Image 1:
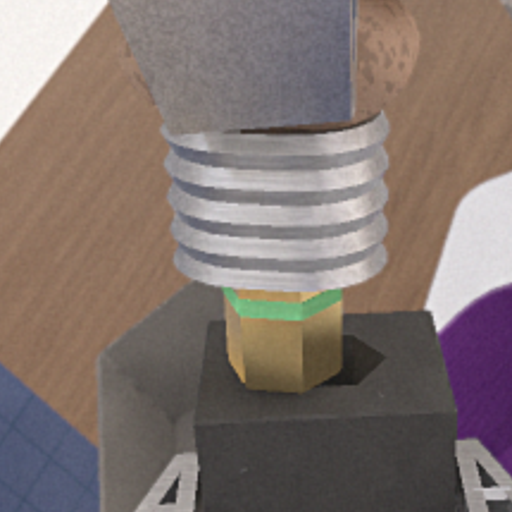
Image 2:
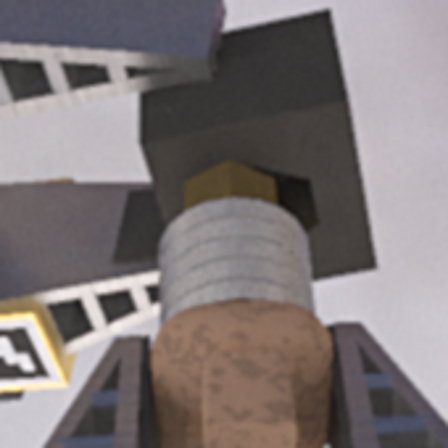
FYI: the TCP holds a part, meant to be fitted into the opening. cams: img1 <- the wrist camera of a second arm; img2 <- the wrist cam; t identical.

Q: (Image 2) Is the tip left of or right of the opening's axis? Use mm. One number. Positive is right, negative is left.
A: -5
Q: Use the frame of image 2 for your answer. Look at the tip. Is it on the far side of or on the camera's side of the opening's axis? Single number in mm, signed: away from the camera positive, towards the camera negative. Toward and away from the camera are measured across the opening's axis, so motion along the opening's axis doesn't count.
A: -4
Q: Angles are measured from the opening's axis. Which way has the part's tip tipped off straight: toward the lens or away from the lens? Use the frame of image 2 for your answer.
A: Toward the lens, by 2°.
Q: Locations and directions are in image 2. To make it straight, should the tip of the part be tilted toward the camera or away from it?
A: The tip should be tilted 2° away from the camera.
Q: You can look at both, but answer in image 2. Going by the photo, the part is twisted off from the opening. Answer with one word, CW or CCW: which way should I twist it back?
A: CCW
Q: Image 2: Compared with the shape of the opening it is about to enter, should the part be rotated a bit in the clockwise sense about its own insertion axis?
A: No
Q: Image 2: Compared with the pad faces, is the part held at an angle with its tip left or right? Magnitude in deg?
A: 0°
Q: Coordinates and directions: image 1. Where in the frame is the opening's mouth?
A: (322, 360)
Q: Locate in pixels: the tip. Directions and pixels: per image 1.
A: (284, 368)
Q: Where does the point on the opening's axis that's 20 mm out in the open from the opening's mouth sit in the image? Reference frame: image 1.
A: (314, 197)
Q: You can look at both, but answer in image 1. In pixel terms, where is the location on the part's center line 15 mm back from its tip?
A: (280, 246)
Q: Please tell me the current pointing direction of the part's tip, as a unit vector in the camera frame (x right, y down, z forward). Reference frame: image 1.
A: [0.00, 0.82, 0.58]
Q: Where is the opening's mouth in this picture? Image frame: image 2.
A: (265, 211)
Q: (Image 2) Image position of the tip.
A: (229, 198)
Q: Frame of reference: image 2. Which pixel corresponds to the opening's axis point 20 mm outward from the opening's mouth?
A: (277, 313)
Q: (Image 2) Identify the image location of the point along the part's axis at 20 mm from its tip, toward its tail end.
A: (236, 305)
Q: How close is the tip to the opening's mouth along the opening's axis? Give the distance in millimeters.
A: 1 mm
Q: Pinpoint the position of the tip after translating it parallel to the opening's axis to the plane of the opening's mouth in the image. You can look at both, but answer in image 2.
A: (228, 192)
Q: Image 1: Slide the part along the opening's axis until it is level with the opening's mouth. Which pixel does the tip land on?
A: (285, 378)
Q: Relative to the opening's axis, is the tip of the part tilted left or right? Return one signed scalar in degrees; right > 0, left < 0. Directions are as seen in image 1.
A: -2
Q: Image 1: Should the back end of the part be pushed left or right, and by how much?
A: Left, 2°
